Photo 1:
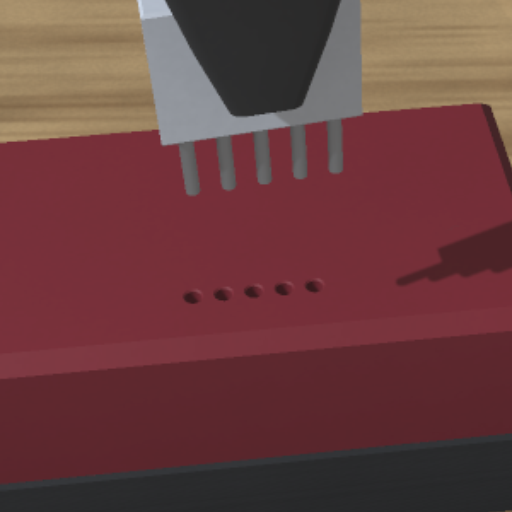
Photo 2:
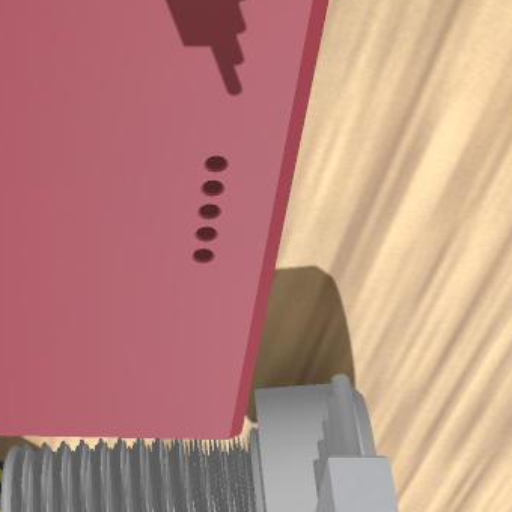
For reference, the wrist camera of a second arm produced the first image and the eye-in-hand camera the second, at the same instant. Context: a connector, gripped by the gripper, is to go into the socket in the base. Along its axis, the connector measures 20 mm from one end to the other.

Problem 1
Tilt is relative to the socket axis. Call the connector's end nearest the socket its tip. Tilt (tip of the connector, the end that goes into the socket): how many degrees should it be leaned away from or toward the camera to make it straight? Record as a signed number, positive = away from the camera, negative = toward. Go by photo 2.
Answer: 2.6°
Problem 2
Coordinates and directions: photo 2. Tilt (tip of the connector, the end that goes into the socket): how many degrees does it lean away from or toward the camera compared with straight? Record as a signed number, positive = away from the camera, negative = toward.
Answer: -2.6°
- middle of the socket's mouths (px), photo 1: (254, 290)
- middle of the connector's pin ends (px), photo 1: (264, 180)
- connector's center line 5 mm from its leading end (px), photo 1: (260, 137)
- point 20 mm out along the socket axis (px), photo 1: (247, 147)
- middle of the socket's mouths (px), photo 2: (209, 211)
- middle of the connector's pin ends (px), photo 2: (330, 422)
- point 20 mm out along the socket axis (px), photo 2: (224, 397)
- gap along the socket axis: 23 mm
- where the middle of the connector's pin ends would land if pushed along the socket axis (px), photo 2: (296, 207)
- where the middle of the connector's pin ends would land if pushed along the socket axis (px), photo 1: (270, 343)
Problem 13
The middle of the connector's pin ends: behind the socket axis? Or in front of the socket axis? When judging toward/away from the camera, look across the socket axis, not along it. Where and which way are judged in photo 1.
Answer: in front
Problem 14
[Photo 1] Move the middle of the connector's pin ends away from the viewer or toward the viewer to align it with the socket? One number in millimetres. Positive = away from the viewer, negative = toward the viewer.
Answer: +8
